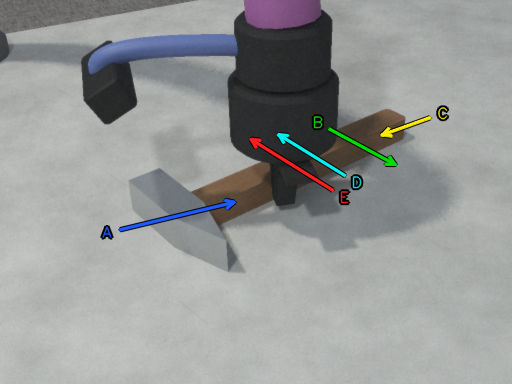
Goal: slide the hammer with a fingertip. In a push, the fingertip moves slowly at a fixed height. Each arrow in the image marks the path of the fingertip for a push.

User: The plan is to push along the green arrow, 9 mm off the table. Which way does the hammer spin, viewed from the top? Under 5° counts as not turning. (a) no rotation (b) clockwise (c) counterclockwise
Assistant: b
